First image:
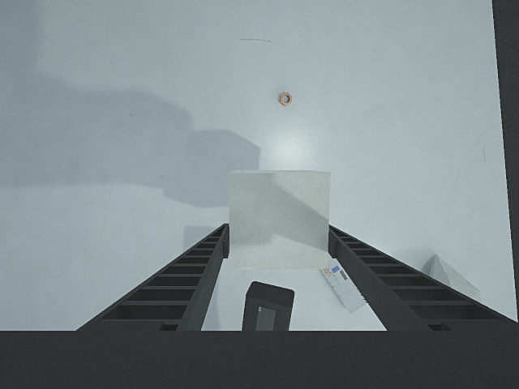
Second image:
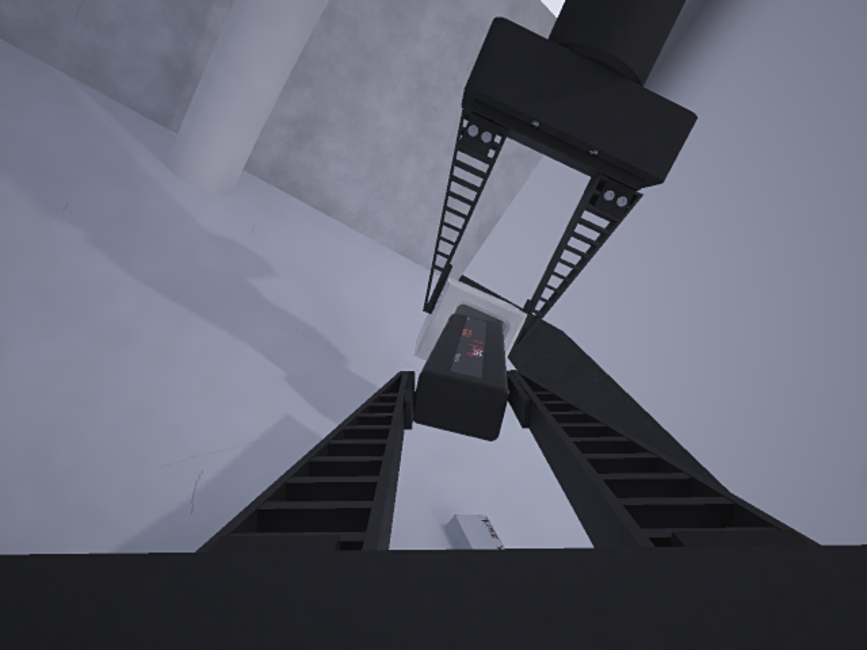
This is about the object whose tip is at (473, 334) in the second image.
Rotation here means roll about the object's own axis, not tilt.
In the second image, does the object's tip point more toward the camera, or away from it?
away
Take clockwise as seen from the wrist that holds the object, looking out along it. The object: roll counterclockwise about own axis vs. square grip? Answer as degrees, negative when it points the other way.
-11
